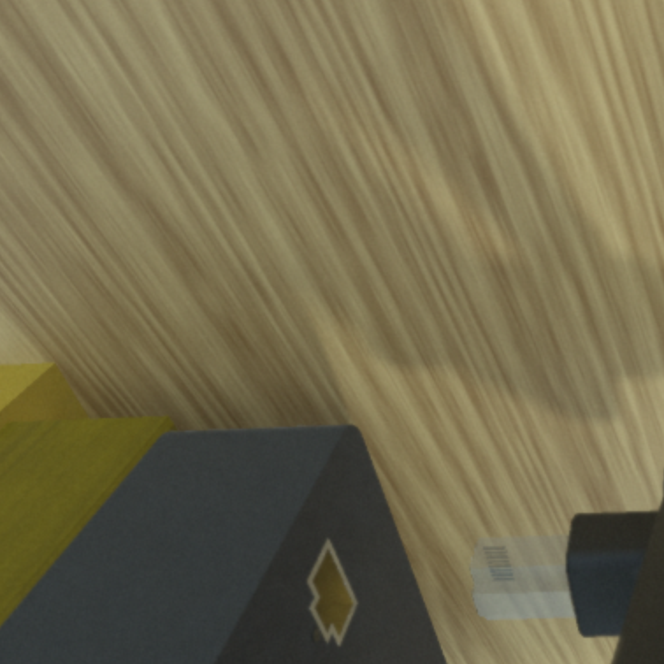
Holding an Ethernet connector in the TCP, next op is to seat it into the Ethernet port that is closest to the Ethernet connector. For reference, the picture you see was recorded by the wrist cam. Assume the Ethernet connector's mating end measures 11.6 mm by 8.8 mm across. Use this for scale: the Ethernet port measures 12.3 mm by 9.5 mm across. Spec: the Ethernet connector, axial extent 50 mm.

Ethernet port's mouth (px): (333, 592)
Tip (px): (481, 579)
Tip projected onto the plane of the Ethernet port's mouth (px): (341, 584)
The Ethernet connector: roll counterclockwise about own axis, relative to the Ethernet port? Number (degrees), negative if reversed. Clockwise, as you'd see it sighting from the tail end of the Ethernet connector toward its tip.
1
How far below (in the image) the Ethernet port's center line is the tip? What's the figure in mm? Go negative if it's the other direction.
-1.3
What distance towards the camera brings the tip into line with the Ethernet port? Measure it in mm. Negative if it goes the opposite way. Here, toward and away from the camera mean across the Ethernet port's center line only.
2.6
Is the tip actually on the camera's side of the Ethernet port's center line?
No
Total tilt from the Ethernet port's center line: 0 degrees
